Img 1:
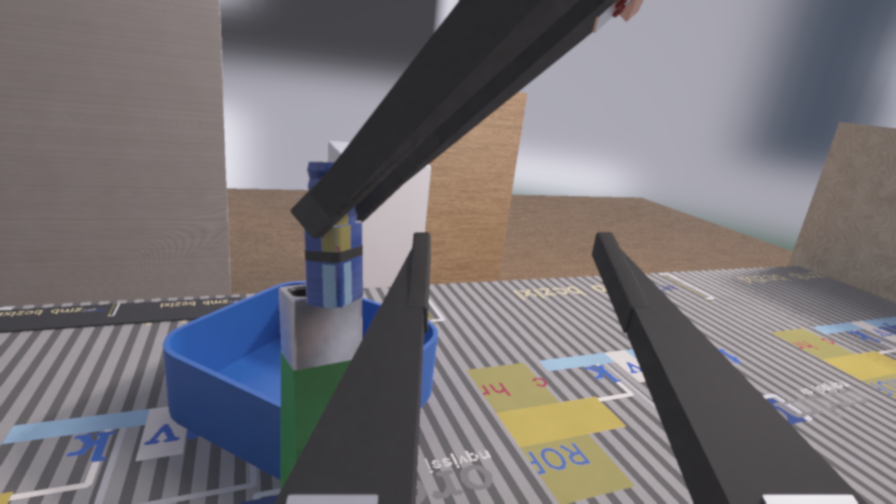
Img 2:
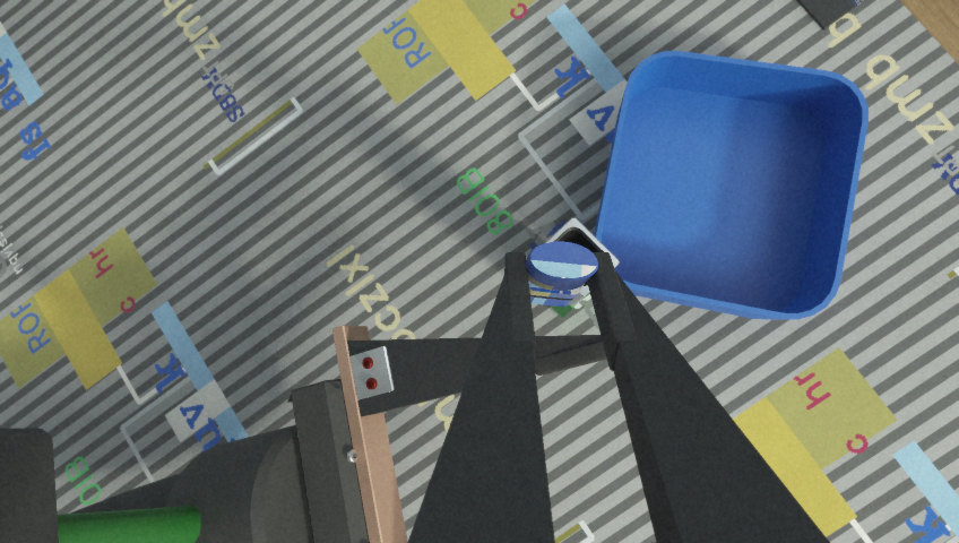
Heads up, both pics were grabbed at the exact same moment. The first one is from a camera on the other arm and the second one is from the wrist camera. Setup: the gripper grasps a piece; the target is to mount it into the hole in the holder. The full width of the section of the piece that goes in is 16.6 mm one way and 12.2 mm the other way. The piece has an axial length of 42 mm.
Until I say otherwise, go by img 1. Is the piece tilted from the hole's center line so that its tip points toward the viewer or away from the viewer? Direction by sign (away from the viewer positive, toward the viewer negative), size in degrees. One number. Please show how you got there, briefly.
If it were straight, the piece would be seen about 75° from end-on
It's seen about 75° from end-on
Its tail end leans 75 - 75 = 0°
Final answer: 0
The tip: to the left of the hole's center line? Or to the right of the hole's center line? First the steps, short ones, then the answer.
Tip at (336, 300), hole at (319, 289)
Gap along the axis ≈ 0.2 mm
Pushed straight in, it lands at (336, 300)
Its miss has a component of 16.1 px to the right
Scale that way ≈ 3.19 px/mm
Offset = 16.1 / 3.19 = 5.0 mm
Final answer: right
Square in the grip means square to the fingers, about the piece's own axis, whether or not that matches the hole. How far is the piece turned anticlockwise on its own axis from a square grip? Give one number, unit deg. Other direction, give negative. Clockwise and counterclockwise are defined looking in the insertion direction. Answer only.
-6
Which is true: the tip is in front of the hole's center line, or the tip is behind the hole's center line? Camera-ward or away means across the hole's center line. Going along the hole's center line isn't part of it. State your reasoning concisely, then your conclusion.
Img 1: tip at (336, 300), hole at (319, 289)
Img 2: tip at (546, 288), hole at (578, 256)
Let g be the gap along the axis, d the offset away from img 1's camera, and s the offset to the right in img 1
s ≈ 5.0 mm
In img 1 it looks -3.6 mm out along the axis: 0.97 g + 0.24 d = -3.6
In img 2 it looks -15.4 mm out along the axis: 0.29 g + 0.85 d - 0.44 s = -15.4
Solving: g = 0.1 mm, d = -15.6 mm
Final answer: in front
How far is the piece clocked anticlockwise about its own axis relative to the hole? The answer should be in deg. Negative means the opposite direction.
41
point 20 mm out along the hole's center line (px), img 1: (317, 230)
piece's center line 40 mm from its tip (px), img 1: (332, 169)
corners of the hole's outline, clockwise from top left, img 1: (287, 288), (339, 282), (352, 290), (297, 297)
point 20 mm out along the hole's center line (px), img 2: (589, 241)
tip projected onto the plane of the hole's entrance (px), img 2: (546, 288)
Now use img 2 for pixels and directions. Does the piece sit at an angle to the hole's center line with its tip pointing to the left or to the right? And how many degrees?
0°
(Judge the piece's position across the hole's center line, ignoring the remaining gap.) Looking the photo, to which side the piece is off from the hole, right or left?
Left
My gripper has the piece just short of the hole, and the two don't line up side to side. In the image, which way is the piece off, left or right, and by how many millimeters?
Left, 11.6 mm
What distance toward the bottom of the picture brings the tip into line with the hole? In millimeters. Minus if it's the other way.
-11.6
